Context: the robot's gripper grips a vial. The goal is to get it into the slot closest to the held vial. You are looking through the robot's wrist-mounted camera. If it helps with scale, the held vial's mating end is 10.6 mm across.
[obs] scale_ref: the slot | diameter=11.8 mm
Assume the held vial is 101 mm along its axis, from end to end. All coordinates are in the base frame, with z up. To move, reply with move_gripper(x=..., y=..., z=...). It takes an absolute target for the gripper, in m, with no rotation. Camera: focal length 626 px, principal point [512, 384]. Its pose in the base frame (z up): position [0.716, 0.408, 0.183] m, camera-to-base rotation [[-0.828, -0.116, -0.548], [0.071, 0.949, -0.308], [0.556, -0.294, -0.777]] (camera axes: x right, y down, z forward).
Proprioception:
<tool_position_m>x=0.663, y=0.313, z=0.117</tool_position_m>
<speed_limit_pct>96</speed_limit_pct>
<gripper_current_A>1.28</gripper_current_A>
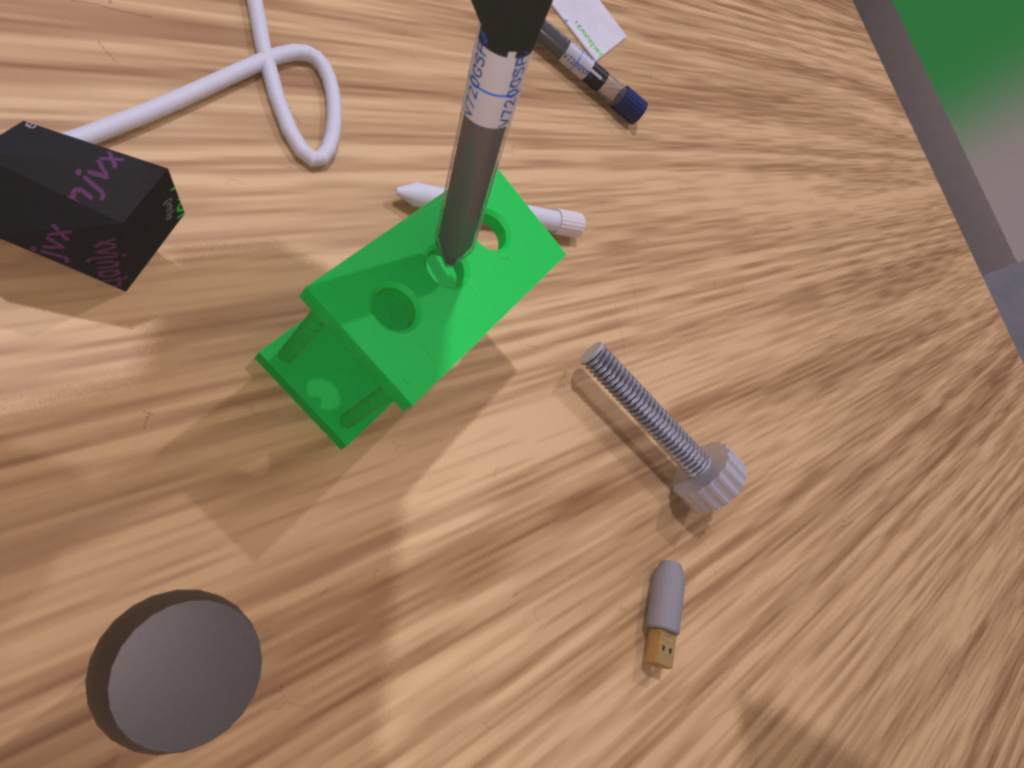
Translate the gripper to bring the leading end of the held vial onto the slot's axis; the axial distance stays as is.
move_gripper(x=0.663, y=0.313, z=0.117)
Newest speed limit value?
96%
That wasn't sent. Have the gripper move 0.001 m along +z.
move_gripper(x=0.663, y=0.313, z=0.118)
